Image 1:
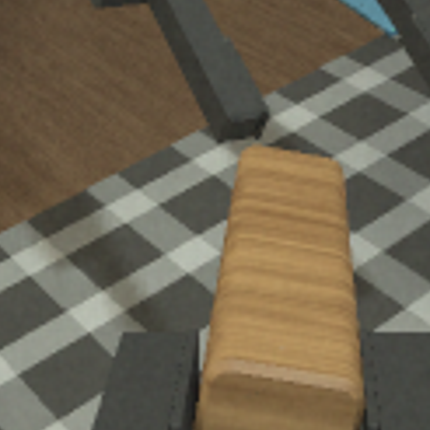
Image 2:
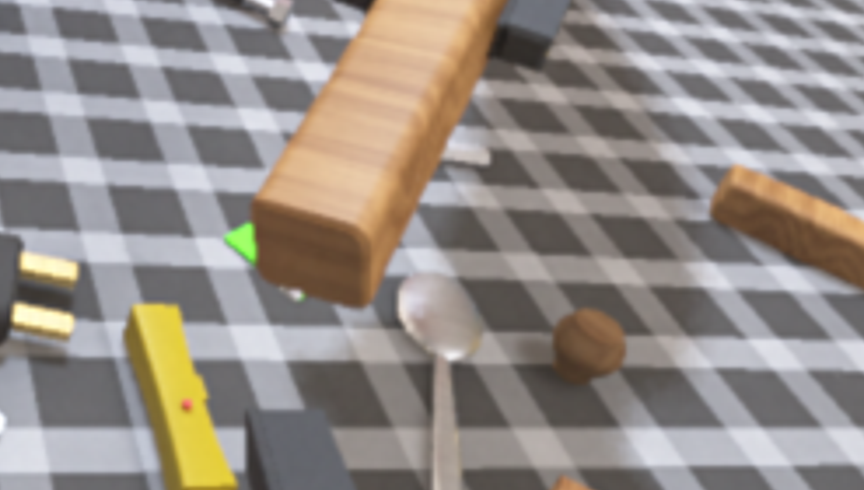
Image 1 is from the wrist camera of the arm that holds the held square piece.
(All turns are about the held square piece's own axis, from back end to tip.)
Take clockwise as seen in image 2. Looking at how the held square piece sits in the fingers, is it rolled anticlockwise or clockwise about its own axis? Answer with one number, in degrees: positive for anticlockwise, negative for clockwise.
10.7
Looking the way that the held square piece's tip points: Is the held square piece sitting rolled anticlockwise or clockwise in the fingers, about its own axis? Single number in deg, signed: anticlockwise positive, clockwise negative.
-10.7
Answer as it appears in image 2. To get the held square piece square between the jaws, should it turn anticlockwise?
No
